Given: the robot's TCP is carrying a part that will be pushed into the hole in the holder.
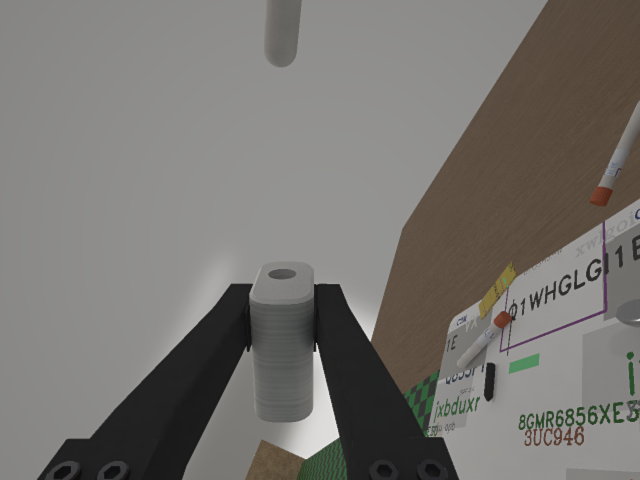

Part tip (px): (278, 67)
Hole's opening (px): (282, 273)
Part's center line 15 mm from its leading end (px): (283, 7)
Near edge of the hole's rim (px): (282, 279)
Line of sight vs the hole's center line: 68°
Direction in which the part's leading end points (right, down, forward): [-0.13, 0.94, 0.32]
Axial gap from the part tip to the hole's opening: 67 mm
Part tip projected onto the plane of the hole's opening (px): (283, 283)
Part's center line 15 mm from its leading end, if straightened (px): (277, 7)

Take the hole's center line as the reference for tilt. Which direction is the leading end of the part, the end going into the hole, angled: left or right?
left

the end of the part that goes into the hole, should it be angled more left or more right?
right

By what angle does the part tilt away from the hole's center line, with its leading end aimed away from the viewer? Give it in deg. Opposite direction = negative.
3

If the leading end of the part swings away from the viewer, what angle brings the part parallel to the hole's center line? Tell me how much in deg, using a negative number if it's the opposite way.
-3

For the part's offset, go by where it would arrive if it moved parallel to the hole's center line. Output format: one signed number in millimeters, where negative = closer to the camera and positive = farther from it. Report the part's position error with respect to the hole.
-9

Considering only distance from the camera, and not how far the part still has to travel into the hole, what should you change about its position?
Move it farther from the camera
